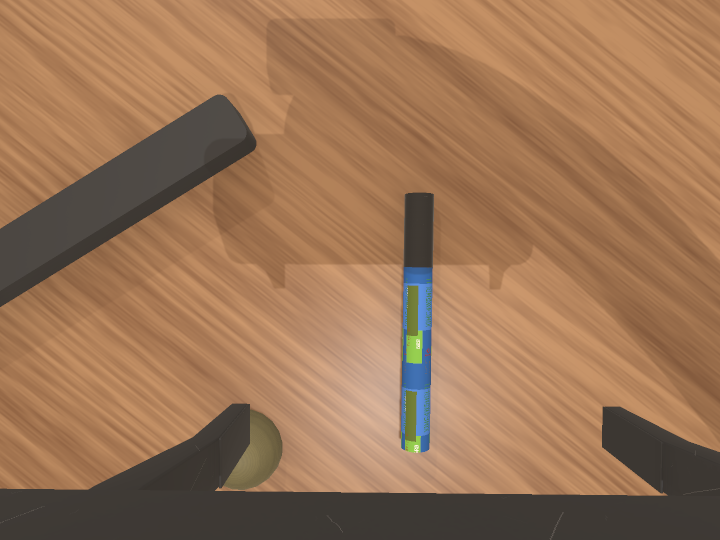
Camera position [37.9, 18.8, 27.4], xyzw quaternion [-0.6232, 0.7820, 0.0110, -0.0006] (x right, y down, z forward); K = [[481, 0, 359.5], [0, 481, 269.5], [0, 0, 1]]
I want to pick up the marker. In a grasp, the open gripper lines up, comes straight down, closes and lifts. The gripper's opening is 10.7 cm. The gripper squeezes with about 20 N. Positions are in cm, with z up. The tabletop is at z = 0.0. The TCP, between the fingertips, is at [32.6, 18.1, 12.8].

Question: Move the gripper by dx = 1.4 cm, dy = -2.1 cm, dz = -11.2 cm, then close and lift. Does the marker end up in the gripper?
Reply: No

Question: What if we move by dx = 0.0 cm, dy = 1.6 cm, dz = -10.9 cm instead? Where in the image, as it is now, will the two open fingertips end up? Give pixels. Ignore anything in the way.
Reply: [269, 361] and [470, 362]

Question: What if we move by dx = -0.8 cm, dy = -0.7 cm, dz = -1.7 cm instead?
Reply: [286, 424] and [600, 427]
